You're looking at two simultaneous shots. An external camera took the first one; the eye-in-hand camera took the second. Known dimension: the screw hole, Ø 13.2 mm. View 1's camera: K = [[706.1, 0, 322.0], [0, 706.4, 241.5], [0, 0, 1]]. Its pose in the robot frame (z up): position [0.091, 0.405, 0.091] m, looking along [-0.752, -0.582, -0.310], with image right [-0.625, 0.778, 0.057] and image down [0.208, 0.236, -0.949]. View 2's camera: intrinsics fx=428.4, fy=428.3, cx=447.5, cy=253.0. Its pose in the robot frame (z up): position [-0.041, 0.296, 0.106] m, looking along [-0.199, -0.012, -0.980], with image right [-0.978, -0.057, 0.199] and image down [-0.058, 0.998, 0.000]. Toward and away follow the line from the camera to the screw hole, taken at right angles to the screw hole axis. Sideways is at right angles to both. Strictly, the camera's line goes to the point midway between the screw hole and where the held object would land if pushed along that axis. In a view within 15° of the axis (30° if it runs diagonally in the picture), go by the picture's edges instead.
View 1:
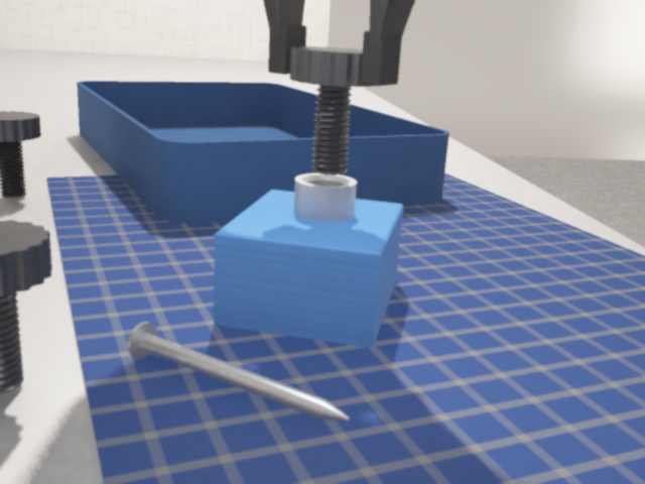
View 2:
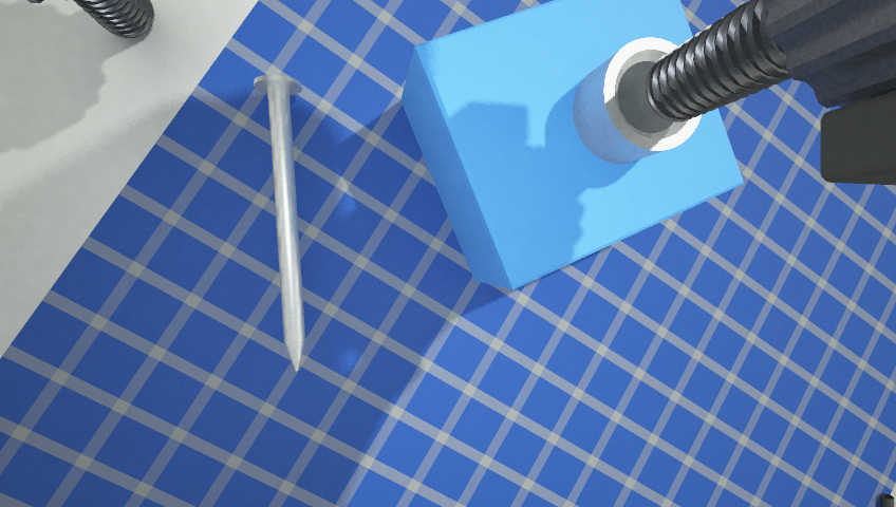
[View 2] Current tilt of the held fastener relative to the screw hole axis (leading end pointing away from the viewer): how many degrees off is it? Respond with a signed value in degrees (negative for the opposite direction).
0

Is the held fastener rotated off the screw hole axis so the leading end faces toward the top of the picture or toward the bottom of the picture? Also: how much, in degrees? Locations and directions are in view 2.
0°

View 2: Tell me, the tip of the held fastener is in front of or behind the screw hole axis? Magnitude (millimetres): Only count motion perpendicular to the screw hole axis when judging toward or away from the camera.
1.2 mm behind

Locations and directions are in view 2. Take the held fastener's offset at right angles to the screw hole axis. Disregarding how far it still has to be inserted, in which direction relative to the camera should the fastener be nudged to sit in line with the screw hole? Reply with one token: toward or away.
toward

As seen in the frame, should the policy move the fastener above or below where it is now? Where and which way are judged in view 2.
Above

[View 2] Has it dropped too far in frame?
Yes
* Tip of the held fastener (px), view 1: (329,171)
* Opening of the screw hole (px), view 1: (325,180)
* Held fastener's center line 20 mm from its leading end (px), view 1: (332,111)
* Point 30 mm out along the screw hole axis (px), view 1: (331,88)
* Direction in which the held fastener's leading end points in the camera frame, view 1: [-0.06, 0.95, 0.31]
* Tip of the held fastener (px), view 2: (673,89)
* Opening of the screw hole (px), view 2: (655,94)
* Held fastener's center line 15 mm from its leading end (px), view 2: (749,49)
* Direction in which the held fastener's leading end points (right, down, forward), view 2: [-0.20, 0.00, 0.98]
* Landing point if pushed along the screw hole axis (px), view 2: (662,95)
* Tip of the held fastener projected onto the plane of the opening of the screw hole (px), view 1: (328,179)

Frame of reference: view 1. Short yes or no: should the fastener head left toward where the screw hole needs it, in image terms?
Yes
